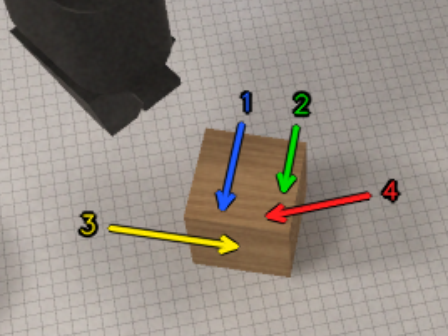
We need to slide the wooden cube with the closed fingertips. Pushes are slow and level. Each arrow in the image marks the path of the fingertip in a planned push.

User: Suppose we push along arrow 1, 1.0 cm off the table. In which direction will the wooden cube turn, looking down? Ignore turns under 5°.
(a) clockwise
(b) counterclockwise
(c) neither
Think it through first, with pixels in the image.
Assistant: The push goes from (241, 124) to (222, 207).
In the image, it goes mostly down.
The center of mass is at (248, 204). Projected to the push's height, it's at (250, 219).
The push's line passes left of the center of mass.
Pushing down, left of the center of mass, turns it counterclockwise.
Answer: b
